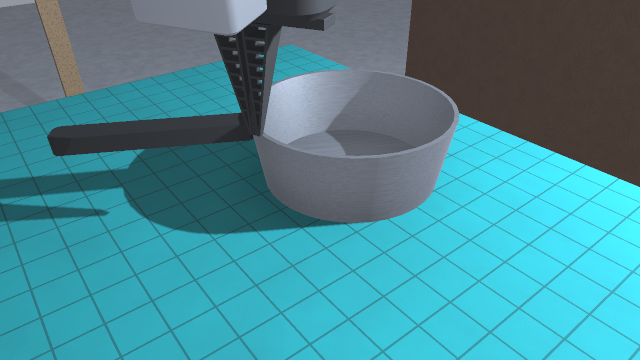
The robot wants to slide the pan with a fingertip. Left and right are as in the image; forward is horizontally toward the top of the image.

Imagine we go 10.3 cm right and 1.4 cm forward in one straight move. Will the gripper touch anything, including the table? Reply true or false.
false
